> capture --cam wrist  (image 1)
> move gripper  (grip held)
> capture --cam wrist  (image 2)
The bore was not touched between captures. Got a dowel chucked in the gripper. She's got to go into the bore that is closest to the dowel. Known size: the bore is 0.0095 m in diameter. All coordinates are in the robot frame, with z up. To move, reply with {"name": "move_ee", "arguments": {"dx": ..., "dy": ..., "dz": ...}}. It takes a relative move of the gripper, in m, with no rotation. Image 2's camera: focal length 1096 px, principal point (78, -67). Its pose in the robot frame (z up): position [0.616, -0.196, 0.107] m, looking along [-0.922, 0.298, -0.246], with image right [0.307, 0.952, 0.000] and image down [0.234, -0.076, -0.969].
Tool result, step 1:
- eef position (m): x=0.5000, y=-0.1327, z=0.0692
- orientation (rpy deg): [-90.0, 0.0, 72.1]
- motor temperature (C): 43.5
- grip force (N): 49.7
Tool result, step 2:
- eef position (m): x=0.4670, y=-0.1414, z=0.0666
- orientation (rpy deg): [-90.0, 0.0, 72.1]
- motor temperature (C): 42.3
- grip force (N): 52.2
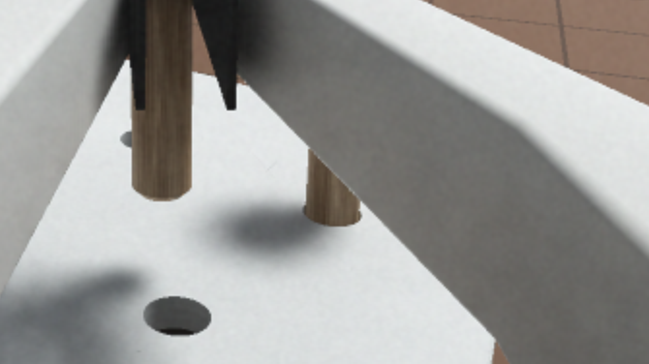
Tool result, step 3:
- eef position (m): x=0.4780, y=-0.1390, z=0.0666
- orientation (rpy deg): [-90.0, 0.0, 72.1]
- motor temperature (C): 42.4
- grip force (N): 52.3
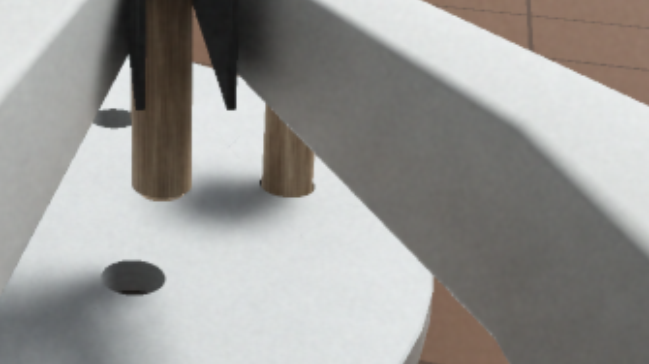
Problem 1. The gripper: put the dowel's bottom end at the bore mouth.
{"name": "move_ee", "arguments": {"dx": 0.0002, "dy": -0.0043, "dz": -0.0131}}

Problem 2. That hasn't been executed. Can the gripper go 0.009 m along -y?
{"name": "move_ee", "arguments": {"dx": 0.0000, "dy": -0.0090, "dz": 0.0000}}
